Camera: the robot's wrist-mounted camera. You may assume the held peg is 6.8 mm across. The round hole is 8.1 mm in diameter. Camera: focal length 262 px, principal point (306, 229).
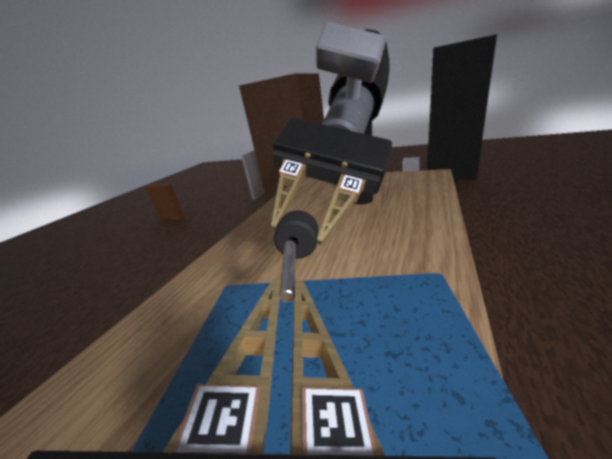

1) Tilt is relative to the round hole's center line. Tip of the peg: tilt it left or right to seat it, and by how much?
Right by 6.5°

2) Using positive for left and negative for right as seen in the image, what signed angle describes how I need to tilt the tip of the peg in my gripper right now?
-6.5°

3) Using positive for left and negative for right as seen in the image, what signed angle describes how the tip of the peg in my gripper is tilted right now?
6.5°

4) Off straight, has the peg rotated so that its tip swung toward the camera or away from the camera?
Away from the camera

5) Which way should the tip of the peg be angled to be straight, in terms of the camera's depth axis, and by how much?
Toward the camera, 3.7°

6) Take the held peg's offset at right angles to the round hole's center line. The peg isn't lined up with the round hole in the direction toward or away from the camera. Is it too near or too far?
Too near

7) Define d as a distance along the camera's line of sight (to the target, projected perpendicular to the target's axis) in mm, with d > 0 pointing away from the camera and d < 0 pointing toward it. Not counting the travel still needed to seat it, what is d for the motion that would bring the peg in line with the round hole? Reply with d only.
13.2
